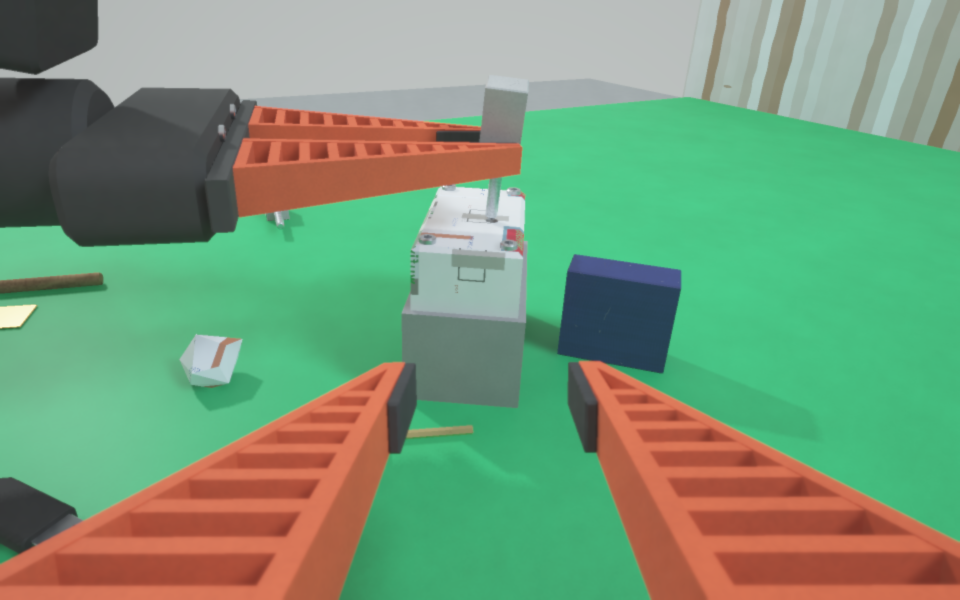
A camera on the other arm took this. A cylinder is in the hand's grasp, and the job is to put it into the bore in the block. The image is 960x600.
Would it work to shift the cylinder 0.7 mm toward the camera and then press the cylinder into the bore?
Not yet. That move goes the wrong way. Swing the cylinder's upper end 4° left and 8° away from the camera, pivoting on its lower end. Move the cylinder 0.7 mm away from the camera. Then push it straight in.
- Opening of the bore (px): [491, 220]
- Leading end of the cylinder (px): [490, 216]
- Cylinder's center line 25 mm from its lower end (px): [498, 158]
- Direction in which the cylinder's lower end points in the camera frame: [-0.10, 0.81, 0.58]
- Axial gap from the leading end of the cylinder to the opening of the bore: 1.8 mm
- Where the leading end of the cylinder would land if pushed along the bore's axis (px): [490, 221]
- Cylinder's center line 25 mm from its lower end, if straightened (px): [494, 155]
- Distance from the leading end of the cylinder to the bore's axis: 0.8 mm
